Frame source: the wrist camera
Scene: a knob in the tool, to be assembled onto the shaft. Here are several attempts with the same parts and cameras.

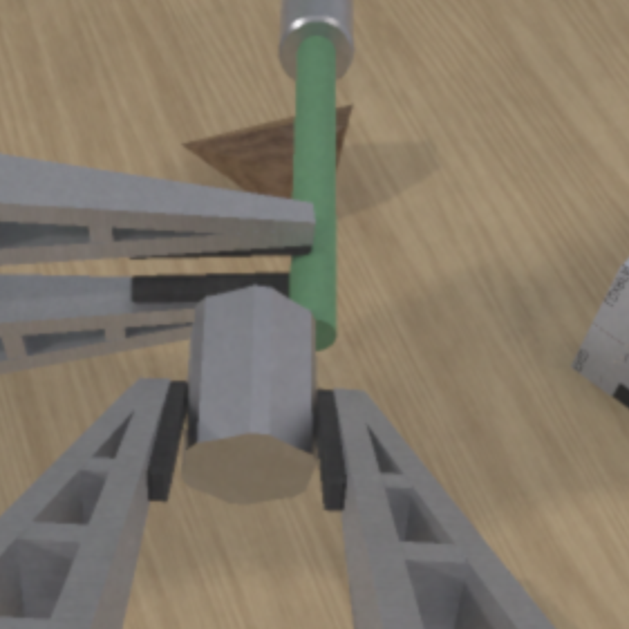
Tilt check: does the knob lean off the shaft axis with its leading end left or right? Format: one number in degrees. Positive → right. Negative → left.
-1
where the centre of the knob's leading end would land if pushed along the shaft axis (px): [252, 312]

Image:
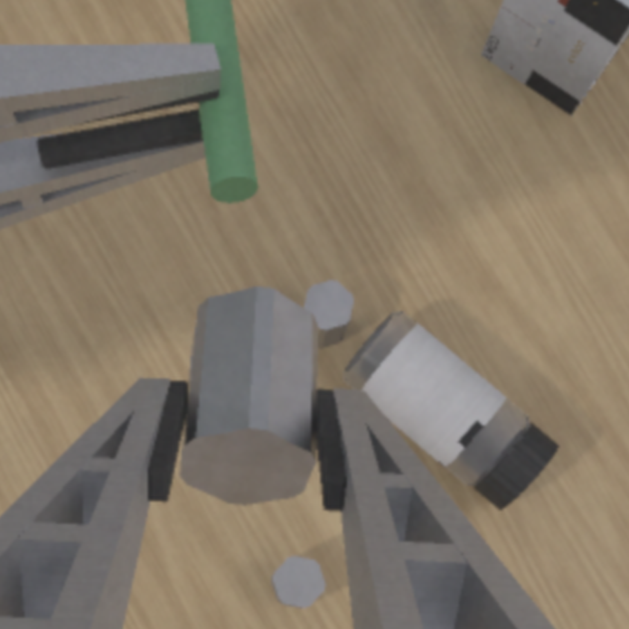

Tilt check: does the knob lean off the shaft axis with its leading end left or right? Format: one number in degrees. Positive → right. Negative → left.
8
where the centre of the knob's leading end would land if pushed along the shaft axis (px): [234, 185]

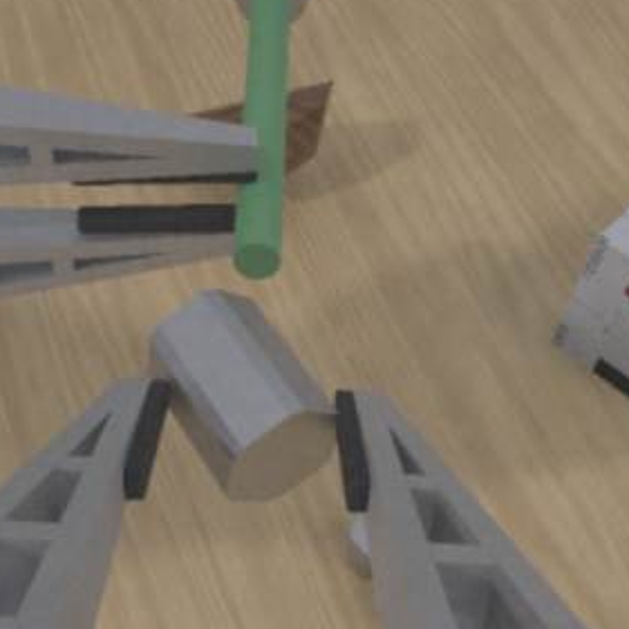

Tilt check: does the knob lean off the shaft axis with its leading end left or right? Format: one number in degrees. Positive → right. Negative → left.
-32
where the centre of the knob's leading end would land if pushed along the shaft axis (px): [207, 267]

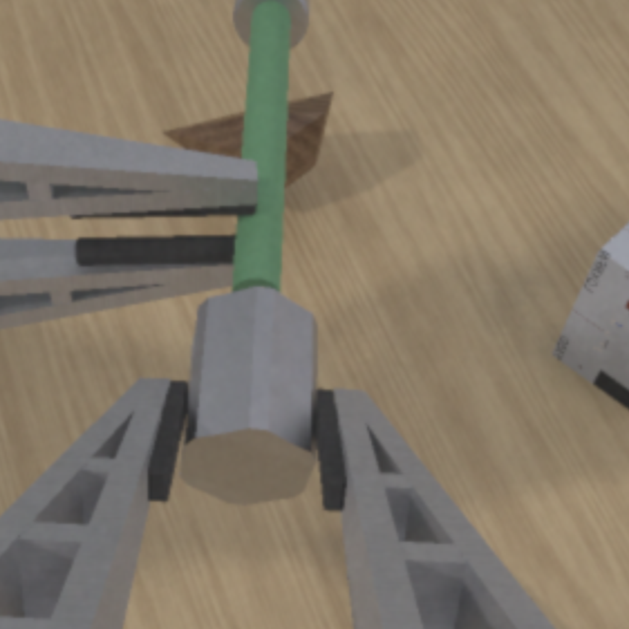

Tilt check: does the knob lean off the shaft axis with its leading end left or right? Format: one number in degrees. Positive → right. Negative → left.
0
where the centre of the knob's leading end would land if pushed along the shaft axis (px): [256, 296]

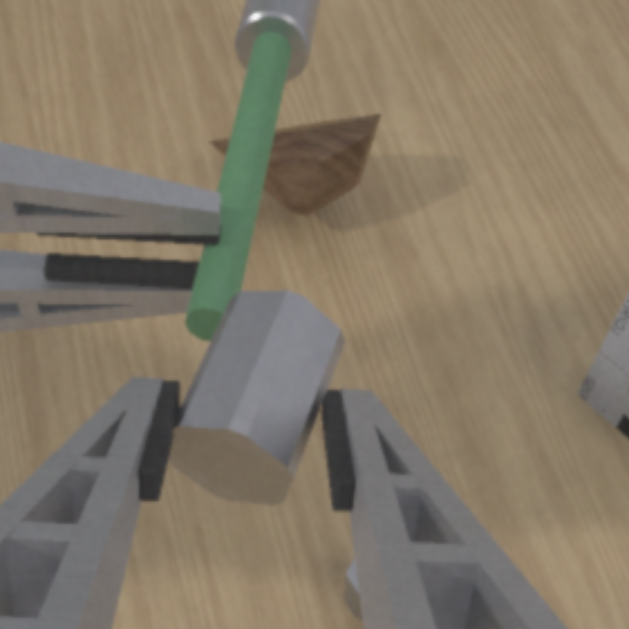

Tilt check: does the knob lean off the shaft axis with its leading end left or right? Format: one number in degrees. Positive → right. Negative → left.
10
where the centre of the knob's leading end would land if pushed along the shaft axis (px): [287, 316]
